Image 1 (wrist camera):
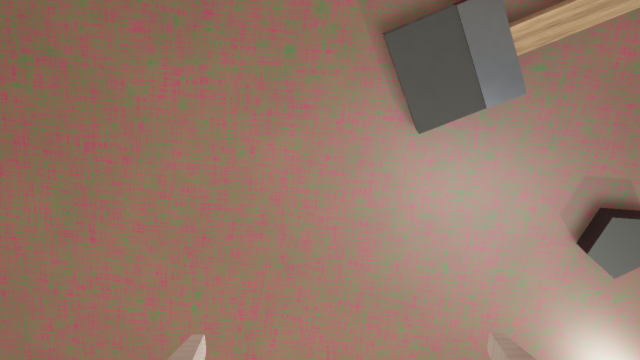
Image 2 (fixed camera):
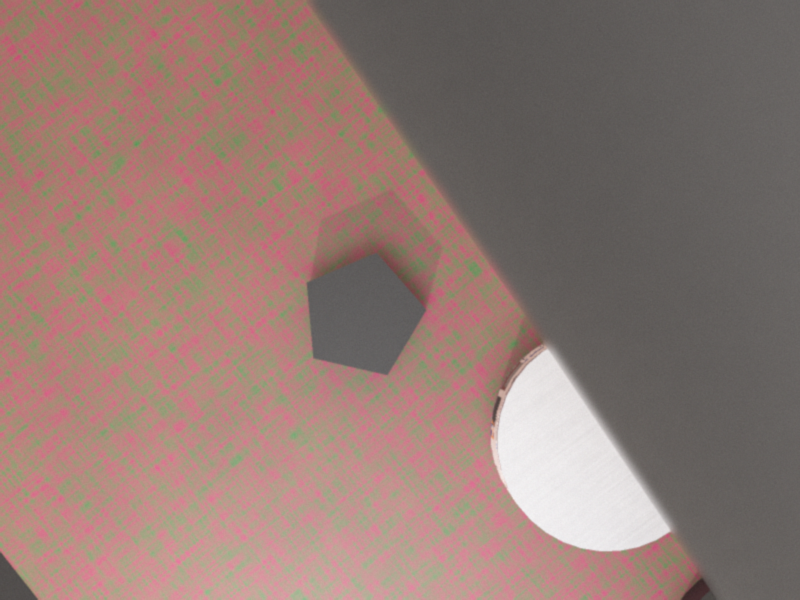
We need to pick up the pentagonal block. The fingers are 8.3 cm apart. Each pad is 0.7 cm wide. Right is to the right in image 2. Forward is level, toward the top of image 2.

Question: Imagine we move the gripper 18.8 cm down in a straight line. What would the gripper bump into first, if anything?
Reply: Nothing
